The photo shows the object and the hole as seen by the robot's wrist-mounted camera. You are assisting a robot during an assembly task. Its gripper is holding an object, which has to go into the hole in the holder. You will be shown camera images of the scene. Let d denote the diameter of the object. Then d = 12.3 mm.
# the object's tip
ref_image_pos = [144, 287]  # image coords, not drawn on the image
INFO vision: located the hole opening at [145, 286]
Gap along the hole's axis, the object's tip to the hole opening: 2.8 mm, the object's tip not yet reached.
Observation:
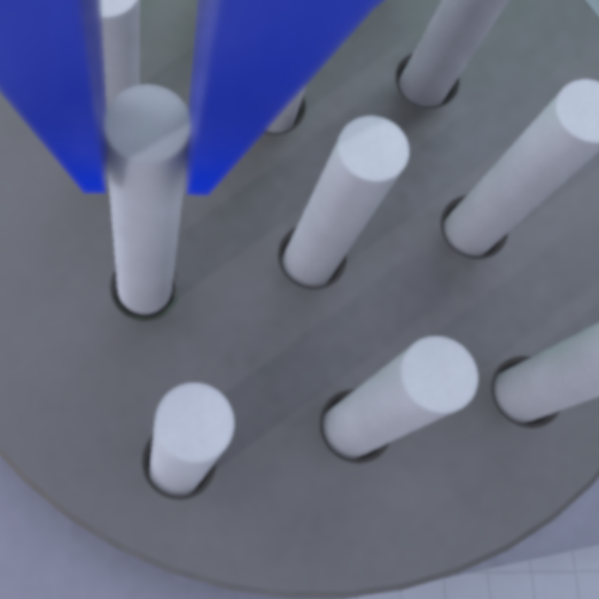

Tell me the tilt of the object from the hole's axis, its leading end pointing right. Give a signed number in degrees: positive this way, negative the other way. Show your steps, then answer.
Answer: Leading end at [144, 287]
50 mm back along its center line: [146, 213]
If it were straight, that would be at [146, 213]
The difference has a component of 0.0 px left
At about 5.57 px/mm, that's 0.0 / 5.57 = 0.0 mm
Its top leans asin(0.0 / 50) = 0° that way
So: 0
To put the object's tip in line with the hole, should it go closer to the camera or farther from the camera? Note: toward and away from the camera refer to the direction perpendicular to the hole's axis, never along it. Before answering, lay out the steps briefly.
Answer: Leading end at [144, 287], hole at [145, 286]
Gap along the axis ≈ 2.8 mm
Pushed straight in, it lands at [144, 290]
Its miss has a component of 3.8 px closer to the camera
Scale that way ≈ 4.18 px/mm
Offset = 3.8 / 4.18 = 0.9 mm
So: farther
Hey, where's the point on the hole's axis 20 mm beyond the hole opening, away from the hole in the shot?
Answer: [145, 261]
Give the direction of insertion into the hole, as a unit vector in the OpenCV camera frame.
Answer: [-0.03, 0.34, 0.94]
